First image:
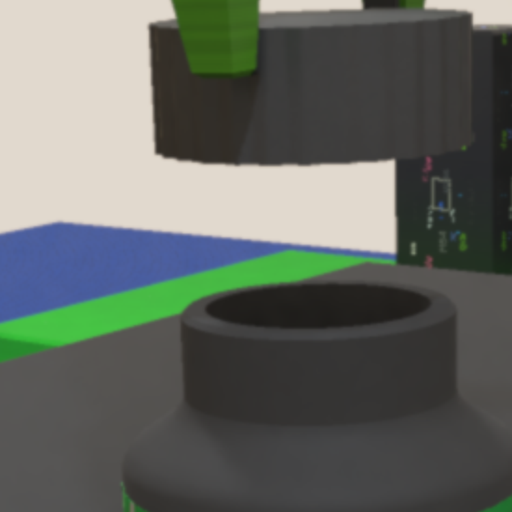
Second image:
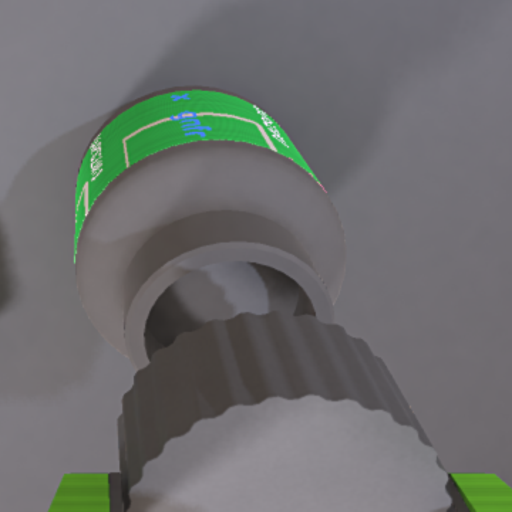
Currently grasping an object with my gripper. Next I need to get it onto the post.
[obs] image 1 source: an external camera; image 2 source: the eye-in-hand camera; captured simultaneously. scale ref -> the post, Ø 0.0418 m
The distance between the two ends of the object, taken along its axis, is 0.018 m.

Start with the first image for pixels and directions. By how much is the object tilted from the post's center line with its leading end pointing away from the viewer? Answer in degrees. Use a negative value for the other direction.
0.0
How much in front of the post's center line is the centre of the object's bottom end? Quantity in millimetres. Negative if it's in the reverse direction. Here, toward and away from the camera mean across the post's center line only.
-0.2
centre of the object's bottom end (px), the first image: [313, 145]
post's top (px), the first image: [317, 304]
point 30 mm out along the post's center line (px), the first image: [312, 102]
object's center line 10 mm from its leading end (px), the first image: [311, 76]
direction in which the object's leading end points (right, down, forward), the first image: [0.04, 0.96, 0.28]
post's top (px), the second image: [230, 334]
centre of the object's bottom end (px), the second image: [256, 426]
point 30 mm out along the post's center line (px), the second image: [266, 455]
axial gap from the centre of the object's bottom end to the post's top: 23.7 mm
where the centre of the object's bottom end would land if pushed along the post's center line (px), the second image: [229, 335]
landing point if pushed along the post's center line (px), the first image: [317, 304]
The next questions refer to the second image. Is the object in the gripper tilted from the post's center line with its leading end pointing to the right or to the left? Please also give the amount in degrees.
0.0 degrees
